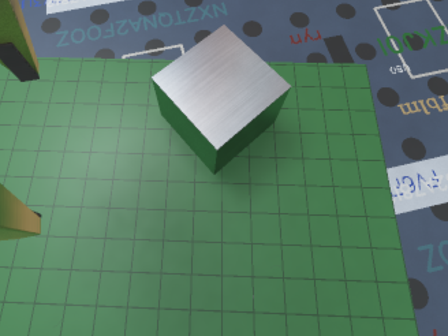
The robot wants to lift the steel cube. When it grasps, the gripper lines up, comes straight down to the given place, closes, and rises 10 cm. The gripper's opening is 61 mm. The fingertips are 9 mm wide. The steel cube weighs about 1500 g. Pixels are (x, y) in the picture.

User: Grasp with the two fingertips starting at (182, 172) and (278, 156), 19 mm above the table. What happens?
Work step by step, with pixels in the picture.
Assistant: Way in: clear.
The fingers overlap it by 38 mm from their tips.
They meet a corner or a slope.
That's too steep for friction to hold.
Answer: It slips out as the fingers close.
